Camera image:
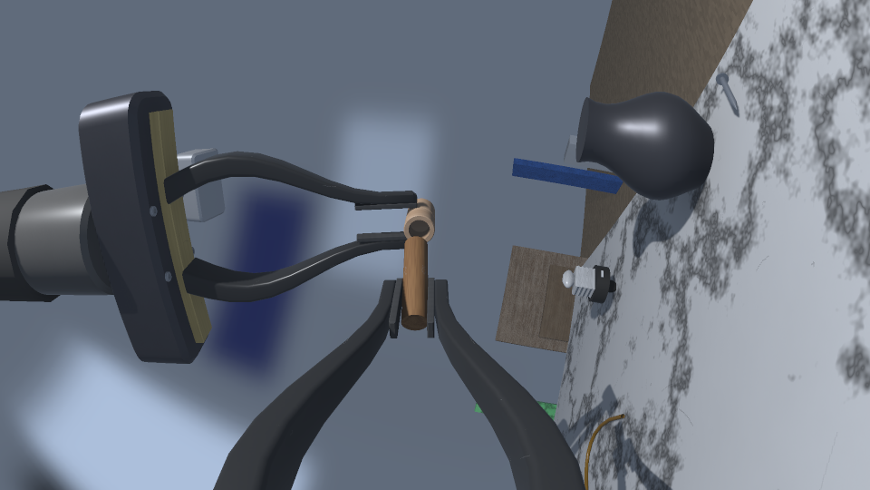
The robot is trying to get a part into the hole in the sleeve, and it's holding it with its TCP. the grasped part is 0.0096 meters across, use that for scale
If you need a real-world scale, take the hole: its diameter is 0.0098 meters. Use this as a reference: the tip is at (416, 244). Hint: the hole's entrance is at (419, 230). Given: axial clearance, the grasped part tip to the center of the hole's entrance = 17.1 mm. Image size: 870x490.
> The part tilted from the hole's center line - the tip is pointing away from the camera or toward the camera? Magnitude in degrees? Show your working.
If it were straight, the part would be seen about 22° from end-on
It's seen about 43° from end-on
Its rear end leans 43 - 22 = 21° away from the camera, so its tip points toward the camera
Answer: Toward, 21 degrees
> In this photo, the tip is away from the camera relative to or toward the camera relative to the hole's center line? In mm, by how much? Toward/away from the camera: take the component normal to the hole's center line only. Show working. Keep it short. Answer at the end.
Tip at (416, 244), hole at (419, 230)
Gap along the axis ≈ 17.1 mm
Pushed straight in, it lands at (417, 230)
Its miss has a component of 0.8 px away from the camera
Scale that way ≈ 2.06 px/mm
Offset = 0.8 / 2.06 = 0.4 mm
Answer: Away, 0.4 mm
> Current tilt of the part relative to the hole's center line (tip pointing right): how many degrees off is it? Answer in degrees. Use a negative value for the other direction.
-4
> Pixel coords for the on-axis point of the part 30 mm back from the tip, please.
(415, 301)
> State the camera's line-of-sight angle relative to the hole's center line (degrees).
20 degrees
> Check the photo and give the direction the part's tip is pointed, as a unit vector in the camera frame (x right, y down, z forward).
[-0.03, -0.68, 0.73]
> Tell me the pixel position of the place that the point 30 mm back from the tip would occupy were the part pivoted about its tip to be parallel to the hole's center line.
(412, 277)
